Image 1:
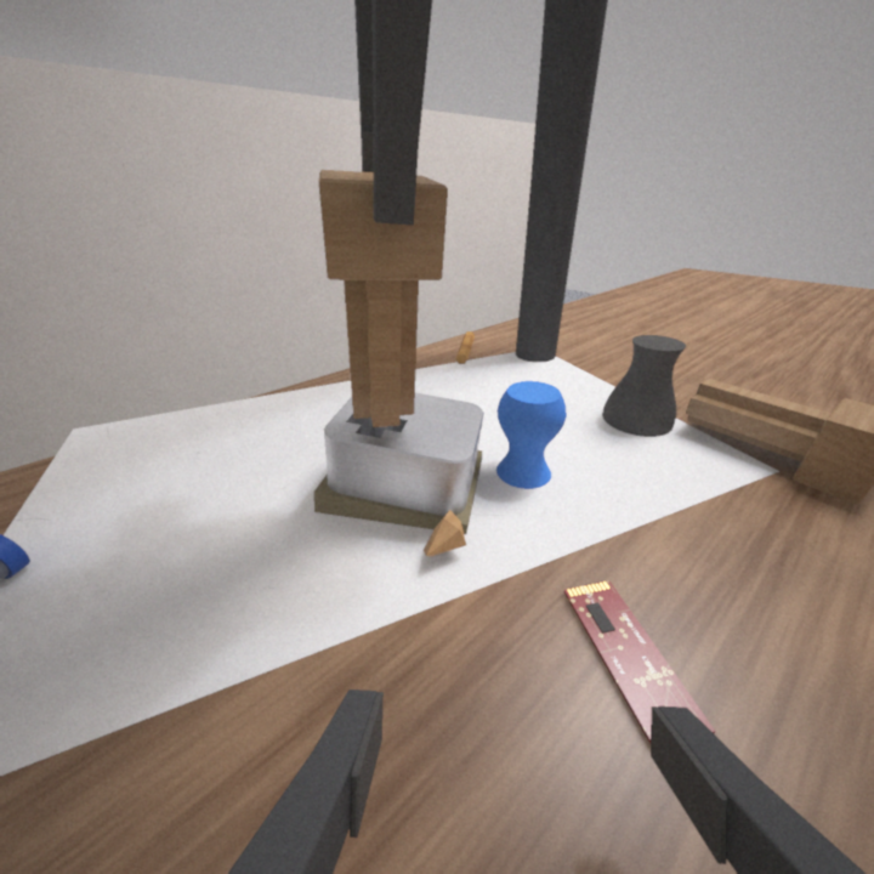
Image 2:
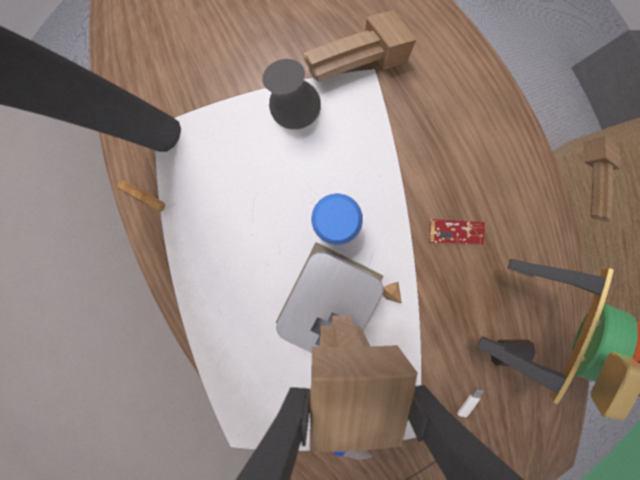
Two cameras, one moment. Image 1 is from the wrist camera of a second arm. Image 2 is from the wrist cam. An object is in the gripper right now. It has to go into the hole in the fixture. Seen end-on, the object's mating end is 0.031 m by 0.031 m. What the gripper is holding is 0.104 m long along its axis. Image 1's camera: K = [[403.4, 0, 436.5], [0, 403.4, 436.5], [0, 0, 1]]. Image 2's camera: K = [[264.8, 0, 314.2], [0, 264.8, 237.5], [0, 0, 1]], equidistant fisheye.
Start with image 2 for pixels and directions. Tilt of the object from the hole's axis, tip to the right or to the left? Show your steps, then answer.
Tip at (340, 333)
50 mm back along its center line: (347, 363)
If it were straight, that would be at (343, 360)
The difference has a component of 3.5 px to the right
At about 1.67 px/mm, that's 3.5 / 1.67 = 2.1 mm
Its tail end leans asin(2.1 / 50) = 2° that way, so its tip points to the left
Final answer: left

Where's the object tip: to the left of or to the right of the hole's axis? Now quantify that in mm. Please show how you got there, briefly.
Tip at (340, 333), hole at (330, 331)
Gap along the axis ≈ 10.4 mm
Pushed straight in, it lands at (339, 329)
Its miss has a component of 9.0 px to the right
Scale that way ≈ 1.23 px/mm
Offset = 9.0 / 1.23 = 7.3 mm
Final answer: right, 7.3 mm

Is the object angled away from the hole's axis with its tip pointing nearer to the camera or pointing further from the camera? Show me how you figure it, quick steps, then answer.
If it were straight, the object would be seen about 20° from end-on
It's seen about 22° from end-on
Its tail end leans 22 - 20 = 2° further from the camera, so its tip points nearer to the camera
Final answer: nearer

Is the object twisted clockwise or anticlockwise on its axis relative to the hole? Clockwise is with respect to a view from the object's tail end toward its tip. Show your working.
Across its tip, its midline runs from (321, 333) to (358, 333)
Matched to the hole, that would run from (323, 326) to (356, 340)
So it's rolled about 25° anticlockwise
Final answer: anticlockwise
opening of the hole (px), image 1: (377, 421)
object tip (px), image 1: (383, 411)
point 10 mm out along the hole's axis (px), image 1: (377, 405)
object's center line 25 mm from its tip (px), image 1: (382, 368)
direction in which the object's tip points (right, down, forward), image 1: [-0.06, 0.81, 0.59]
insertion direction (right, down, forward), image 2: [0.05, 0.02, 1.00]
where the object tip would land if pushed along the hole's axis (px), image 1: (382, 427)

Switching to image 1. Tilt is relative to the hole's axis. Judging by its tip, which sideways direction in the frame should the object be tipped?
Left
